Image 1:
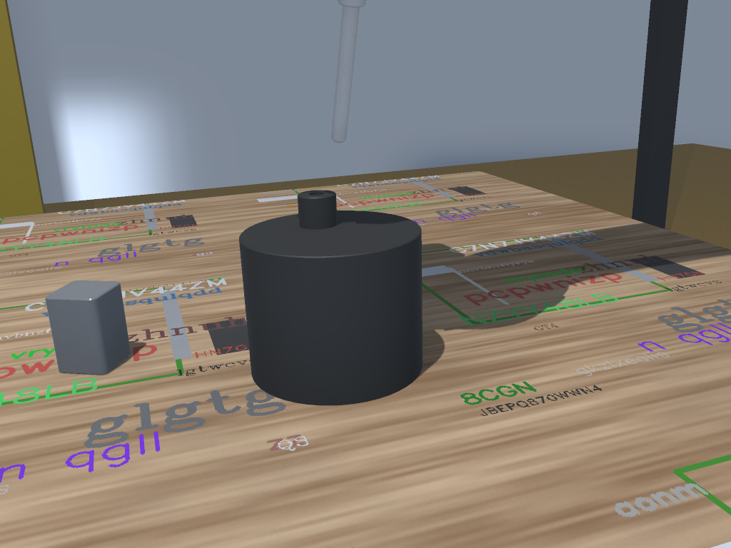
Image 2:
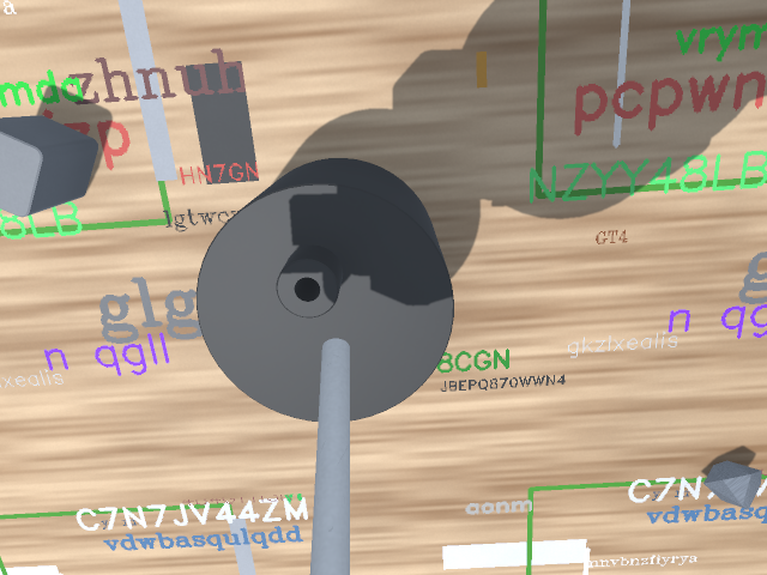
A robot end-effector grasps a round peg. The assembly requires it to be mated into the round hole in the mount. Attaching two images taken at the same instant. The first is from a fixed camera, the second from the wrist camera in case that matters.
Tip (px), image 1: (338,140)
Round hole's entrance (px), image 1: (316,193)
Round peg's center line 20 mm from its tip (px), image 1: (343,87)
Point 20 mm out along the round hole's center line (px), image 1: (313,139)
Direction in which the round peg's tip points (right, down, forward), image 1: [-0.11, 0.80, 0.59]
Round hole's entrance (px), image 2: (307,289)
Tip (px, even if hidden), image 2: (336,345)
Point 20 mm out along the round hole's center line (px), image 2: (293,324)
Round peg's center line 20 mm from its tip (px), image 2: (333,430)
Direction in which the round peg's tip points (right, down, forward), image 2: [-0.05, -0.64, 0.77]
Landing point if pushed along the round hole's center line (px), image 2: (343,308)
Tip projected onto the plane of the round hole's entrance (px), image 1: (340,194)
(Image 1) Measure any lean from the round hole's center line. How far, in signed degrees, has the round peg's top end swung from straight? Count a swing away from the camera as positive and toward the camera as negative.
-19°
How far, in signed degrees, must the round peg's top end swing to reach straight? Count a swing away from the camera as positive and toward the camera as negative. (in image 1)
+19°
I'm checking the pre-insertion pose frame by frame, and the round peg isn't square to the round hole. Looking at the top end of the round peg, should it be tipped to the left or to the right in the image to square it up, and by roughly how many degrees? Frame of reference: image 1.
To the left, about 7°
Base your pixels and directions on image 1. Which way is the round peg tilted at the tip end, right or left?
Left
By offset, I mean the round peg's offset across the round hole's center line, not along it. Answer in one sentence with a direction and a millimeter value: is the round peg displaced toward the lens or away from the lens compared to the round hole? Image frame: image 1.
It is displaced 2.9 mm toward the lens.
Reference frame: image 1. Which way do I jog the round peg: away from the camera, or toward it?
away
